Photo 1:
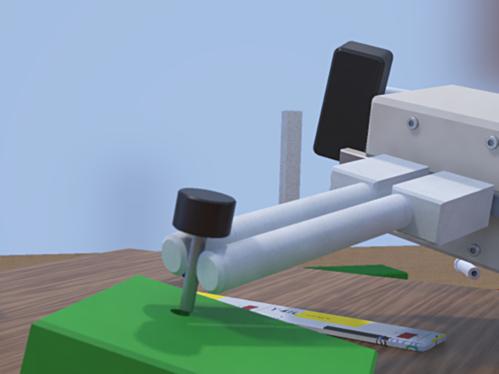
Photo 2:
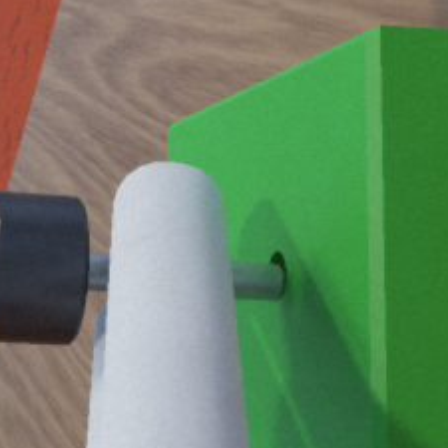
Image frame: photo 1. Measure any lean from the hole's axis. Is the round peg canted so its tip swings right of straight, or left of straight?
Right
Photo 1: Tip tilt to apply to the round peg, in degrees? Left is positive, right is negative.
+4°
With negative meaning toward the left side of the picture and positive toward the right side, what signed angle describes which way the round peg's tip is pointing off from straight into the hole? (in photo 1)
+4°
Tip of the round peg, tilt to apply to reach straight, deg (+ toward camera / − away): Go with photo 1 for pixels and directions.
3°
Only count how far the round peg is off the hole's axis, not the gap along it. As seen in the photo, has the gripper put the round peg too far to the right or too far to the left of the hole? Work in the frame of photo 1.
It has put it too far to the right.
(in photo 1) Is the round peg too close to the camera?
No.
